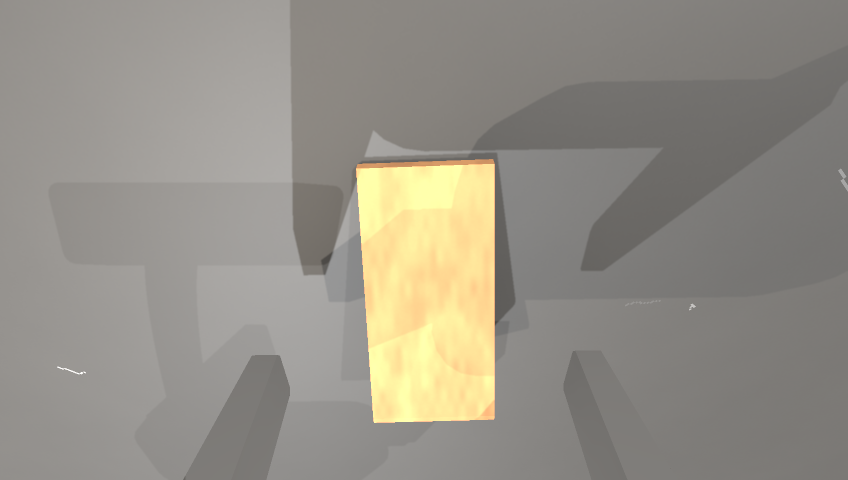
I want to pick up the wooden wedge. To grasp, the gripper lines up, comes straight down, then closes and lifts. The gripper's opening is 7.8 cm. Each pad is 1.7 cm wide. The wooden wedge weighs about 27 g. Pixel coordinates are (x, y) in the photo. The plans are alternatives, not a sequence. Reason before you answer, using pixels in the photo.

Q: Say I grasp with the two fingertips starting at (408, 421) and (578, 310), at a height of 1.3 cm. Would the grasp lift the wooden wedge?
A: Way in: clear.
The fingers overlap it by 1.8 cm from their tips.
They meet a corner or a slope.
That's too steep for friction to hold.
Answer: No

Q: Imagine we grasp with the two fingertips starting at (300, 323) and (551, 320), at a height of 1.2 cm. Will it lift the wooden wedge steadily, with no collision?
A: Way in: clear.
The fingers overlap it by 1.5 cm from their tips.
Width at the pads: 3.6 cm
Once gripped, the pads press on it head-on.
Weight: about 27 g
Center of mass: (430, 311), 0.4 cm horizontally from the middle of where it's gripped
The pads can hold that.
Answer: Yes

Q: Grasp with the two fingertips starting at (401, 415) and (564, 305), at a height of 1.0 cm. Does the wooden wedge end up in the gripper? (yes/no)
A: Way in: clear.
The fingers overlap it by 2.2 cm from their tips.
They meet a corner or a slope.
That's too steep for friction to hold.
Answer: no

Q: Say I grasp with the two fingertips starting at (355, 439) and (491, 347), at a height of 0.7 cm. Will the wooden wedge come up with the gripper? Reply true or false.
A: Way in: a finger hits the wooden wedge at (494, 400).
Answer: false

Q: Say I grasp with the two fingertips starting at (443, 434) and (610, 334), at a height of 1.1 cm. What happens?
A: Way in: clear.
Between the pads: nothing. They close 1.1 cm to the side of it.
Answer: The fingers miss it, and close on air.
